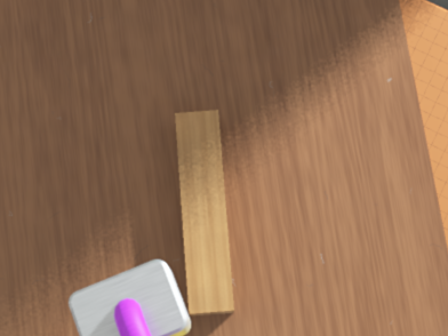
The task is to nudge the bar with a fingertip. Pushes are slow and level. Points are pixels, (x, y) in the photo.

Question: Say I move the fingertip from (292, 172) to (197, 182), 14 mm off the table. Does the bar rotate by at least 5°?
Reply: Yes

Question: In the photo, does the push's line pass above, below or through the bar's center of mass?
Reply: Above it

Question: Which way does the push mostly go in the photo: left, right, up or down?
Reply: left
